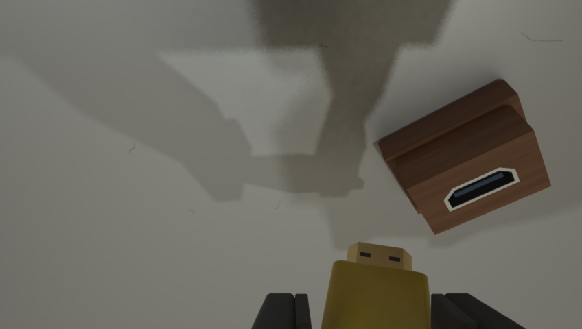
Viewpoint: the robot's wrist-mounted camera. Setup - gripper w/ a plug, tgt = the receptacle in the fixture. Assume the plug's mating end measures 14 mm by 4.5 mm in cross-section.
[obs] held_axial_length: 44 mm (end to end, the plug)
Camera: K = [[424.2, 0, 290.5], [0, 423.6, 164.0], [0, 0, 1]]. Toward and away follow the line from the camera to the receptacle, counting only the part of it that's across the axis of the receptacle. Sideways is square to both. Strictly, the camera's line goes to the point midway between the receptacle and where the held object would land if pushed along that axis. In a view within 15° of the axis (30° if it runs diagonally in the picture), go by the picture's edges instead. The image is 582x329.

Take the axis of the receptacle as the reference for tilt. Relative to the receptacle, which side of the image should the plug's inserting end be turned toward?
Left
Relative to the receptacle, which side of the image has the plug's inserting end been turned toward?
Right
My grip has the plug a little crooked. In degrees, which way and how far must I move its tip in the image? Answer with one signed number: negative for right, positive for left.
9°
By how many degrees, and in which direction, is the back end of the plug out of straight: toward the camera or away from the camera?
16°, toward the camera
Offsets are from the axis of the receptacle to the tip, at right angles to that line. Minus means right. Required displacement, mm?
-25.7 mm
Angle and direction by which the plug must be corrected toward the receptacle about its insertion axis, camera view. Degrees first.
32° counterclockwise
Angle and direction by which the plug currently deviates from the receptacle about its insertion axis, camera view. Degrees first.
32° clockwise
